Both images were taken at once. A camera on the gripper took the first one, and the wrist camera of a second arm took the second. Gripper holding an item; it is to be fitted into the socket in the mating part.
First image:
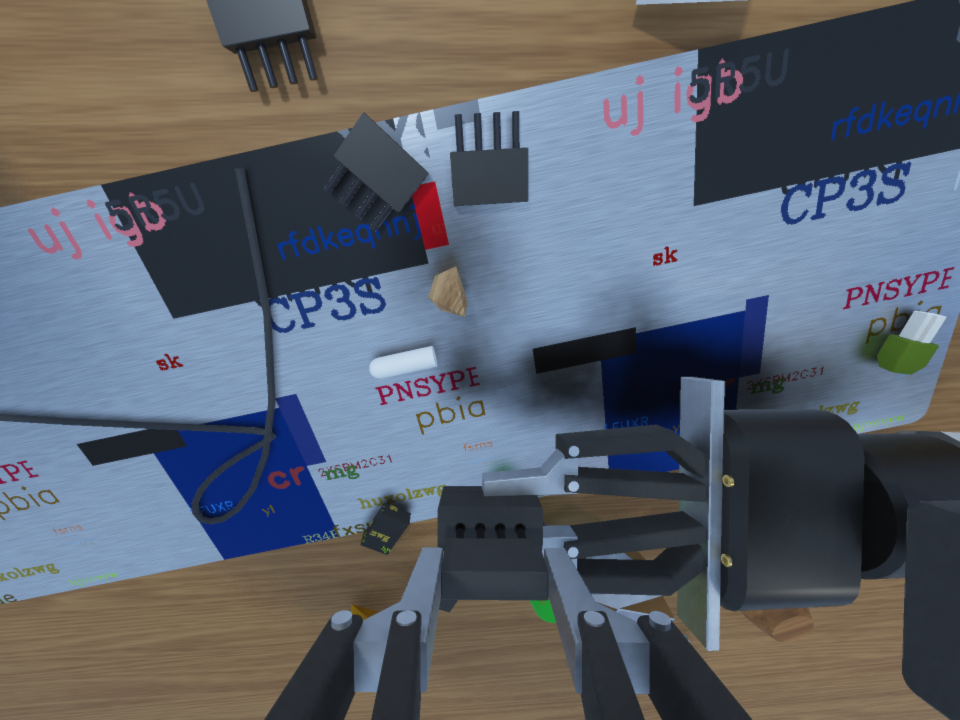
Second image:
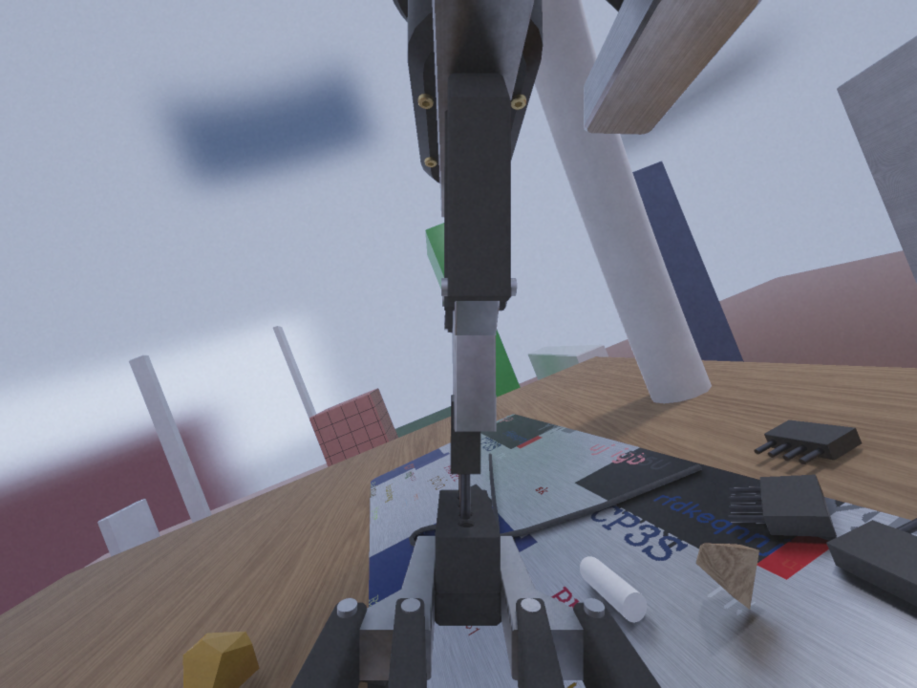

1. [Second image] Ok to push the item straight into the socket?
Yes. It's lined up and straight, so guide it straight in.
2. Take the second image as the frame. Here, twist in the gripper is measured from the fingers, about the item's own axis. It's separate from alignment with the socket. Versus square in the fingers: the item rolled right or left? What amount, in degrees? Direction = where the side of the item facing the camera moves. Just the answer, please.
left, 0.5 deg
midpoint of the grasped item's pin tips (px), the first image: (490, 532)
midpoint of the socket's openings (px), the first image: (490, 529)
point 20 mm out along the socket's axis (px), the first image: (491, 555)
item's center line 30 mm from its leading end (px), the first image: (493, 576)
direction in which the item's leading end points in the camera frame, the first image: [0.01, -0.02, 1.00]
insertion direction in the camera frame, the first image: [0.01, -0.03, 1.00]
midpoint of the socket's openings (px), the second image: (465, 509)
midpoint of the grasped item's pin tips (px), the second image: (463, 503)
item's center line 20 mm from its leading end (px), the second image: (463, 442)
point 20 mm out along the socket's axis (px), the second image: (464, 448)
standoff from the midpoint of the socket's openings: 2.0 mm
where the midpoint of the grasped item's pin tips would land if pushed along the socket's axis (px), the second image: (463, 509)
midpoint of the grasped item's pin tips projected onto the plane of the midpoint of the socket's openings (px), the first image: (490, 529)
